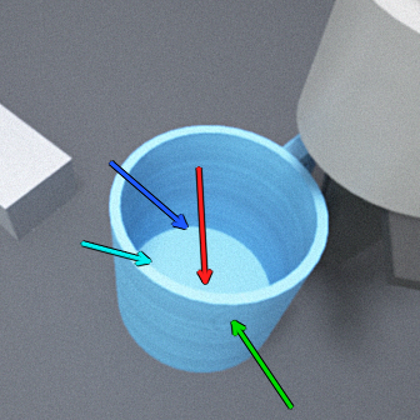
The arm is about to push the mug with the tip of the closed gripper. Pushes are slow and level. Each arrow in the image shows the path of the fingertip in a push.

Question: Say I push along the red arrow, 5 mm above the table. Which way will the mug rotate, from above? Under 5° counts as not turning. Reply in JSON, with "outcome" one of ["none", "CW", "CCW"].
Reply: {"outcome": "none"}
